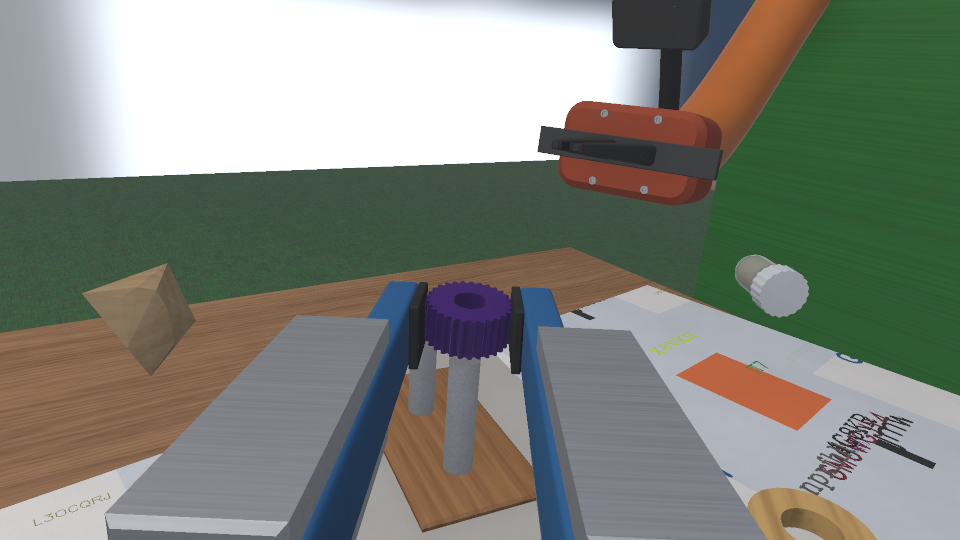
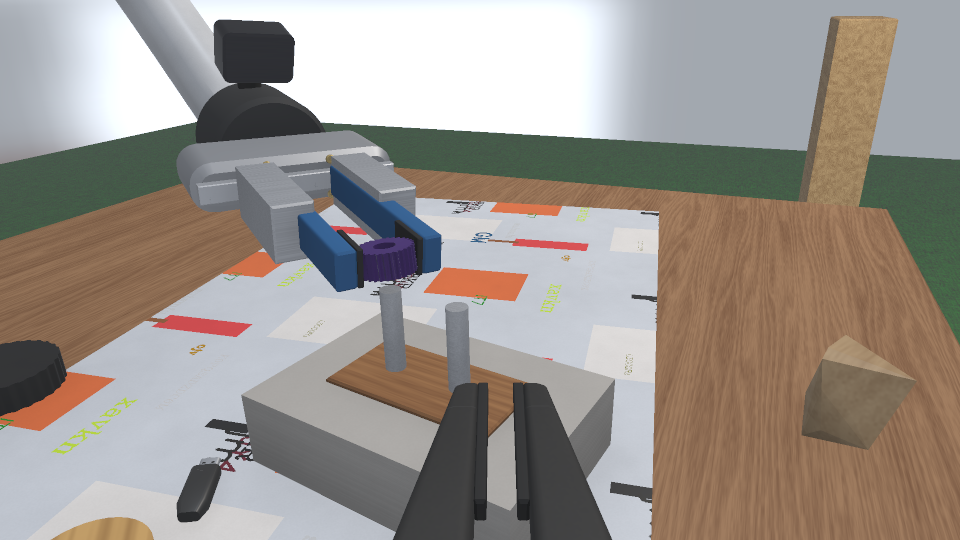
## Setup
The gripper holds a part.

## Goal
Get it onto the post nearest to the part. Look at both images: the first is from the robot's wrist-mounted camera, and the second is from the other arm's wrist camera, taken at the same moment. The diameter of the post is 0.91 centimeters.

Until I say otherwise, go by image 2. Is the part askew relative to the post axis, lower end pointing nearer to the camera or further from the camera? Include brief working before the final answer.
Lower end at (388, 271)
10 mm back along its center line: (384, 248)
If it were straight, that would be at (386, 249)
The difference has a component of 0.6 px further from the camera
At about 0.85 px/mm, that's 0.6 / 0.85 = 0.7 mm
Its top leans asin(0.7 / 10) = 4° that way, so its lower end points nearer to the camera
Final answer: Nearer

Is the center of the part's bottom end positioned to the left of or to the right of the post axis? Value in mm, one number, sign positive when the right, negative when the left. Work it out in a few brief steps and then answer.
Lower end at (388, 271), post at (390, 289)
Gap along the axis ≈ 7.6 mm
Pushed straight on, it lands at (389, 288)
Its miss has a component of 0.5 px to the left
Scale that way ≈ 2.43 px/mm
Offset = 0.5 / 2.43 = 0.2 mm
Final answer: -0.2

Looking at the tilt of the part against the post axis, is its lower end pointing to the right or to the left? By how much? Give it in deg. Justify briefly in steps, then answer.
Lower end at (388, 271)
10 mm back along its center line: (384, 248)
If it were straight, that would be at (386, 249)
The difference has a component of 1.6 px to the left
At about 2.49 px/mm, that's 1.6 / 2.49 = 0.6 mm
Its top leans asin(0.6 / 10) = 3° that way, so its lower end points to the right
Final answer: 3° right

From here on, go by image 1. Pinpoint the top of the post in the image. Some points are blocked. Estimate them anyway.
(465, 358)

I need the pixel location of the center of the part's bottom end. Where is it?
(466, 335)

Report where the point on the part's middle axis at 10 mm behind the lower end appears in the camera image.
(469, 304)

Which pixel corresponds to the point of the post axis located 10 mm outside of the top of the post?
(467, 326)

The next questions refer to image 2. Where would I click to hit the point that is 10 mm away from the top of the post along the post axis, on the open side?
(388, 267)

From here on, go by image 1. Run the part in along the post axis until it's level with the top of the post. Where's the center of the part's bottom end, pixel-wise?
(464, 359)
